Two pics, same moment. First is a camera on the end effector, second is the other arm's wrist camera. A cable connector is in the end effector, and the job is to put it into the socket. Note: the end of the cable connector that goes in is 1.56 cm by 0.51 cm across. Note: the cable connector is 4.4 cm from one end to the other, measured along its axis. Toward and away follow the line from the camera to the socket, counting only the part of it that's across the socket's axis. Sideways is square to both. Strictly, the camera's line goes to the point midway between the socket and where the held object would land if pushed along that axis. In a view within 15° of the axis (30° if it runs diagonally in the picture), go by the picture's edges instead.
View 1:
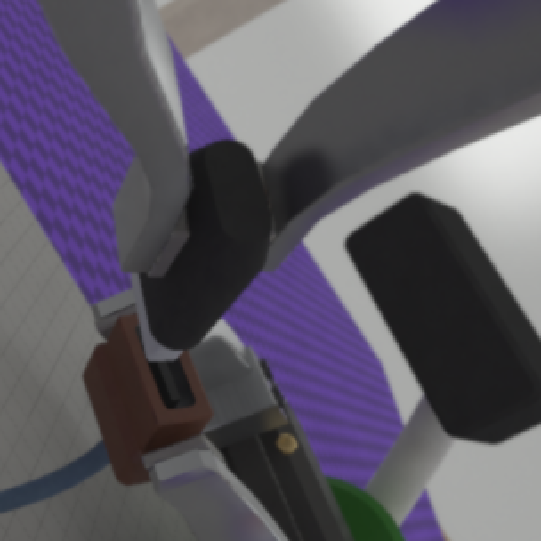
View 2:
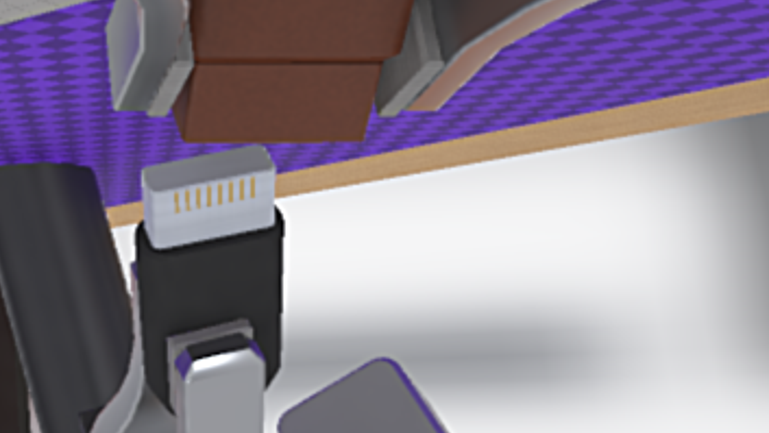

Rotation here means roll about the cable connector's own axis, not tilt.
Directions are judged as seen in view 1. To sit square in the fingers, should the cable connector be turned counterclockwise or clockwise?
Clockwise

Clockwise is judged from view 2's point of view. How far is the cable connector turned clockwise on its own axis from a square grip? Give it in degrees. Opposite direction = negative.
3
